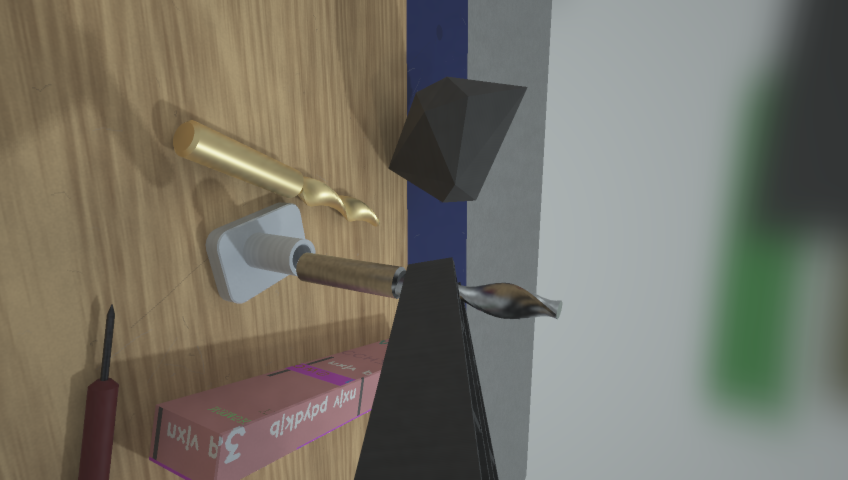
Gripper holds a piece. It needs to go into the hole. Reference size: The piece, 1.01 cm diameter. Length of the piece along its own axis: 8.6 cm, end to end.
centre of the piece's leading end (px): (303, 266)
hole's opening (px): (303, 257)
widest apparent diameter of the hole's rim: 27 px
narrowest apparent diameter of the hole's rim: 18 px
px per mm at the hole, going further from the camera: 1.8
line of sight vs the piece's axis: 51°
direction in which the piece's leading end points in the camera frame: [-0.90, -0.11, 0.41]
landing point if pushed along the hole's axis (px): (279, 262)

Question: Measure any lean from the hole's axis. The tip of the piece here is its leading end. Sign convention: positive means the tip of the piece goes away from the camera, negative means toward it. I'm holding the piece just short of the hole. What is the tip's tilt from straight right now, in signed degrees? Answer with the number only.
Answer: -2

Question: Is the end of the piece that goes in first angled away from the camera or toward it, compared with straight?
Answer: toward

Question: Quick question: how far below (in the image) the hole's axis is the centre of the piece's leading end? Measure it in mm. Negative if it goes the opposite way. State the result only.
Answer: 3.0

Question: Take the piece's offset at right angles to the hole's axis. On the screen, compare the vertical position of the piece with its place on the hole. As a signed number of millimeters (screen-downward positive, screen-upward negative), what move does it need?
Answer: -3.0 mm

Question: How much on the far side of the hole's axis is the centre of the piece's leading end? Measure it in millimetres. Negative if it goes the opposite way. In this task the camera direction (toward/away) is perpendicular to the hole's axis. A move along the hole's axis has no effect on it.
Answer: -11.9
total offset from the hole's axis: 12.2 mm
